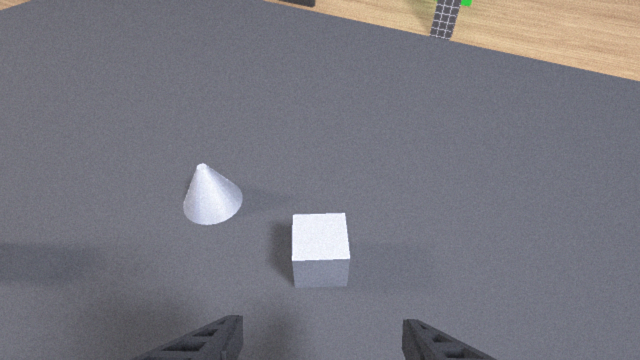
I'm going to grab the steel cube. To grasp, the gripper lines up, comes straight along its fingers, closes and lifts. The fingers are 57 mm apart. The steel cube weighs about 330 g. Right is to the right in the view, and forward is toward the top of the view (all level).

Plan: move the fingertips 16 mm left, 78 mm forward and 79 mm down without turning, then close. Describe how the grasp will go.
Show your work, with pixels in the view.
Open fingertips: (255, 257) and (339, 259)
Their height above the table: 12 mm
Way in: a finger hits the steel cube at (343, 262).
Answer: A finger hits the steel cube on the way in.
